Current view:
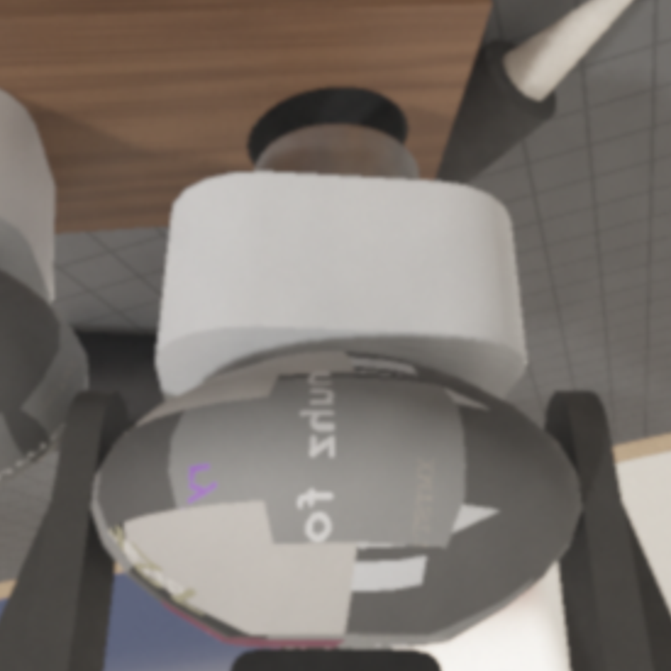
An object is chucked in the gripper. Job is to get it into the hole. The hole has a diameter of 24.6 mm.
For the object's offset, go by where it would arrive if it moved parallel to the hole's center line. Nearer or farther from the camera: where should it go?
farther
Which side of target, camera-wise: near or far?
Near.
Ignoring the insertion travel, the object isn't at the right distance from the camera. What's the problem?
It's too close to the camera.
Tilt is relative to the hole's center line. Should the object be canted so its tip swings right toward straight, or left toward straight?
Left
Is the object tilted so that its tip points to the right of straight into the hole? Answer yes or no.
yes
